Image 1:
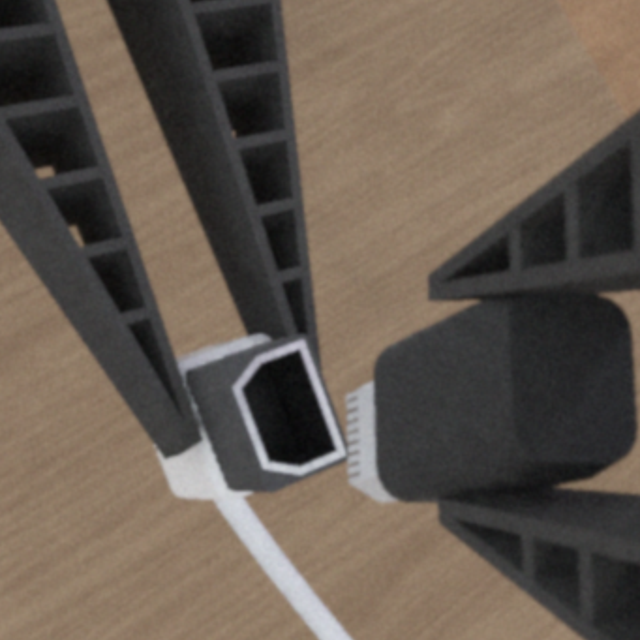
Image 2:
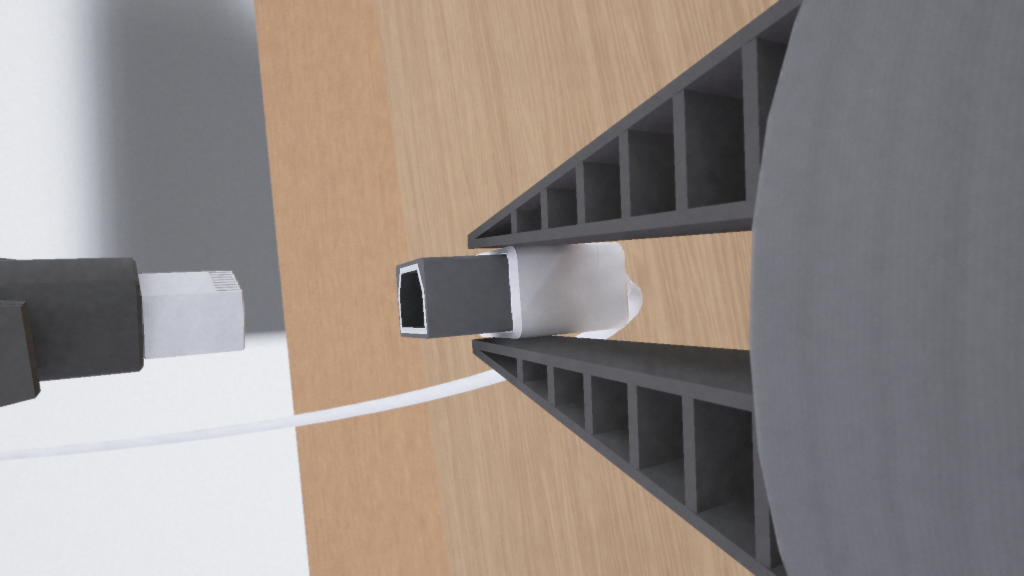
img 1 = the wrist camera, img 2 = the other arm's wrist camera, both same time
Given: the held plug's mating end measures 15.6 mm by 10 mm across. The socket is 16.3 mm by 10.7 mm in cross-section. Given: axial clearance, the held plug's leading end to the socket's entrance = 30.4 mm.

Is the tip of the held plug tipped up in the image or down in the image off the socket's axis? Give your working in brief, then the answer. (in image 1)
Tip at [383, 440]
30 mm back along its center line: [494, 403]
If it were straight, that would be at [507, 435]
The difference has a component of 32.6 px up in the image
At about 9.37 px/mm, that's 32.6 / 9.37 = 3.5 mm
Its tail end leans asin(3.5 / 30) = 7° that way, so its tip points down in the image
So: down

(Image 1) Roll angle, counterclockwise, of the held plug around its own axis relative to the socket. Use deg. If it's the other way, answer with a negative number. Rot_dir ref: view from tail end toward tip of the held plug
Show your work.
Across its tip, its midline runs from [382, 379] to [385, 501]
Matched to the socket, that would run from [360, 383] to [407, 496]
So it's rolled about 23° clockwise
So: -23

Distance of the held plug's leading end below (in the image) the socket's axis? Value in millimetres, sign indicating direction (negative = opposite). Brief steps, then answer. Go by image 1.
Tip at [383, 440], socket at [287, 412]
Gap along the axis ≈ 30.4 mm
Pushed straight in, it lands at [293, 444]
Its miss has a component of 31.6 px down in the image
Scale that way ≈ 6.82 px/mm
Offset = 31.6 / 6.82 = 4.6 mm
So: 4.6

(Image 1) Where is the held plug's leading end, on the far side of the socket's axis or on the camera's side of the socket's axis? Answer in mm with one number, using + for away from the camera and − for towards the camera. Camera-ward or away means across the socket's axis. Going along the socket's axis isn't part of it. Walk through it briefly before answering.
Image 1: tip at [383, 440], socket at [287, 412]
Image 2: tip at [237, 306], socket at [411, 299]
Let g be the gap along the axis, d the offset away from image 1's camera, and s the offset downward in image 1
s ≈ 4.6 mm
In image 1 it looks 11.6 mm out along the axis: 0.37 g + 0.93 d - 0.03 s = 11.6
In image 2 it looks 30.5 mm out along the axis: 0.96 g + 0.07 d + 0.25 s = 30.5
Solving: g = 30.5 mm, d = 0.5 mm
So: 0.5

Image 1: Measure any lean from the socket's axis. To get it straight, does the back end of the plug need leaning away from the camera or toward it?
Away from the camera

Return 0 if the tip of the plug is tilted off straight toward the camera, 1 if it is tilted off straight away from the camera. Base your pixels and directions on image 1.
1
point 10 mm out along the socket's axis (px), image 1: [314, 410]
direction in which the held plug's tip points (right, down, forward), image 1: [-0.50, 0.14, 0.86]
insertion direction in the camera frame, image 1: [-0.54, 0.03, 0.84]
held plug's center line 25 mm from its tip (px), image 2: [68, 317]
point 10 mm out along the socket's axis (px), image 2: [358, 303]
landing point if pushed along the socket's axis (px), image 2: [404, 296]

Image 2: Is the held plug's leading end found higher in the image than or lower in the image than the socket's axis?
higher

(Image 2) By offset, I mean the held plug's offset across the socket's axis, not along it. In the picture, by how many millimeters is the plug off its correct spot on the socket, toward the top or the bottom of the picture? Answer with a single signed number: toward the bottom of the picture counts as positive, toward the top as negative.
-0.8 mm
